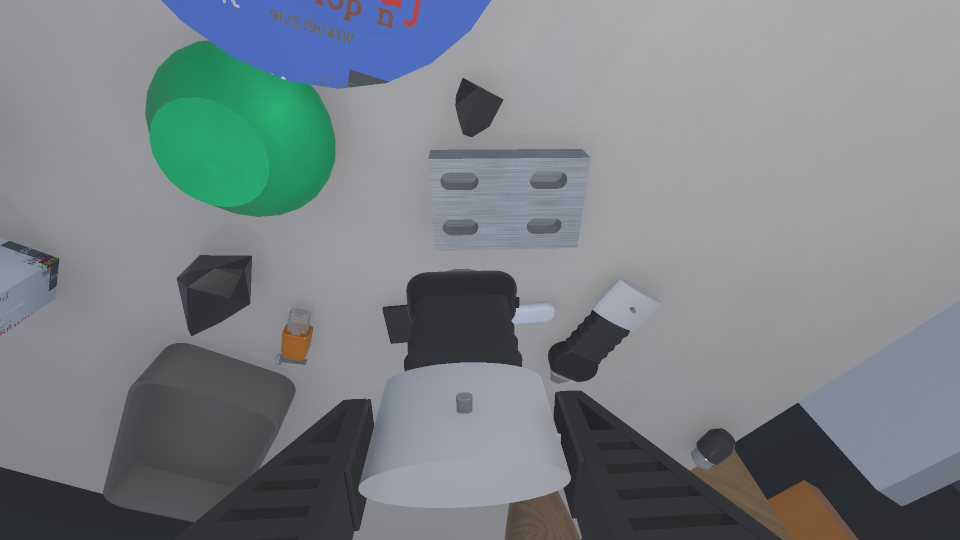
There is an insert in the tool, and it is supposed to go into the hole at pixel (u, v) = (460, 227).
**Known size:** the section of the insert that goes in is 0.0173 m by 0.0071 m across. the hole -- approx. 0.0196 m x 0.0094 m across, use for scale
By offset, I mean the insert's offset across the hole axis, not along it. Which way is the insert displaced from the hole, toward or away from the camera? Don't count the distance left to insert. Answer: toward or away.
toward

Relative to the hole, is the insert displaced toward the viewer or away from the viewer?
Toward the viewer

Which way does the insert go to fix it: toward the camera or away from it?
Away from the camera, 12.5 mm.

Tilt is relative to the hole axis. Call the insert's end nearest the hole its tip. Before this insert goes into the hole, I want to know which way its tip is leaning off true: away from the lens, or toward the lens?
Away from the lens

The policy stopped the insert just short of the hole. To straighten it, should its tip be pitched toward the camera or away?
Its tip should be pitched toward the camera.
